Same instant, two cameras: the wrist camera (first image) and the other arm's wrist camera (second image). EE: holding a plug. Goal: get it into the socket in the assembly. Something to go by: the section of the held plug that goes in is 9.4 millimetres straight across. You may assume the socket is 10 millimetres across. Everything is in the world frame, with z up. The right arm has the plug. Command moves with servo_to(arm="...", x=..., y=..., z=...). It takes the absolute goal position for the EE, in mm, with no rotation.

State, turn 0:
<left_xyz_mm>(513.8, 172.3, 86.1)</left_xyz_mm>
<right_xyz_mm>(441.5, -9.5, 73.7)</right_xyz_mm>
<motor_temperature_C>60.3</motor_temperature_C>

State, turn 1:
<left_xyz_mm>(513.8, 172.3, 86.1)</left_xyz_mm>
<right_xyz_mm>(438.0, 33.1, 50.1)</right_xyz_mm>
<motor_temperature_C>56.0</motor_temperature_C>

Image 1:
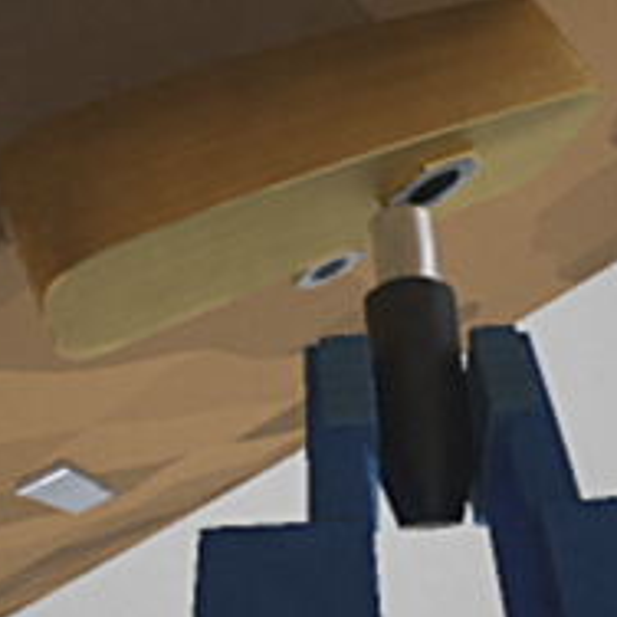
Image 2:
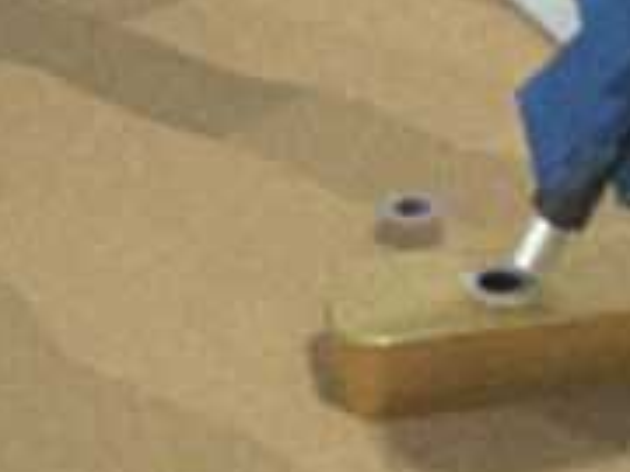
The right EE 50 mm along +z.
servo_to(arm="right", x=438.0, y=33.1, z=100.1)
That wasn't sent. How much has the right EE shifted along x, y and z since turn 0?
(-3.5, 42.6, -23.6)
